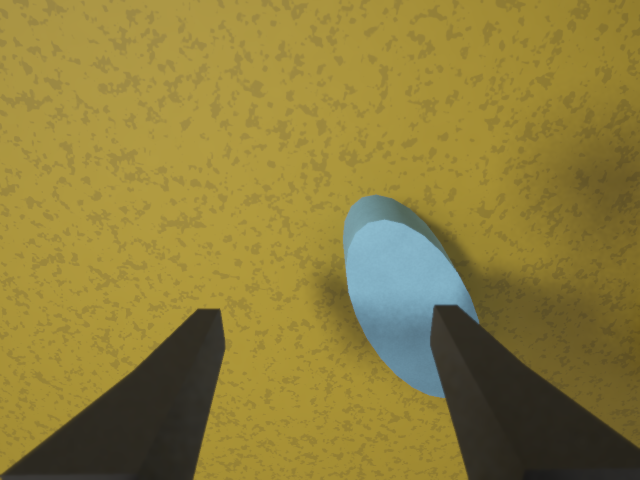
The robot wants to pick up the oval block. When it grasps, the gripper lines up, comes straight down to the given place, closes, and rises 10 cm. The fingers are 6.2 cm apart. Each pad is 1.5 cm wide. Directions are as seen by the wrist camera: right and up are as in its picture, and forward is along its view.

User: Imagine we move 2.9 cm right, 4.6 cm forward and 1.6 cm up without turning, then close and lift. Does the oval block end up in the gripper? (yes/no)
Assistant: yes

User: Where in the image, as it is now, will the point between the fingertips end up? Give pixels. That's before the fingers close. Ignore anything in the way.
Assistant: (396, 262)

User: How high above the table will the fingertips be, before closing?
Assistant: 1.3 cm
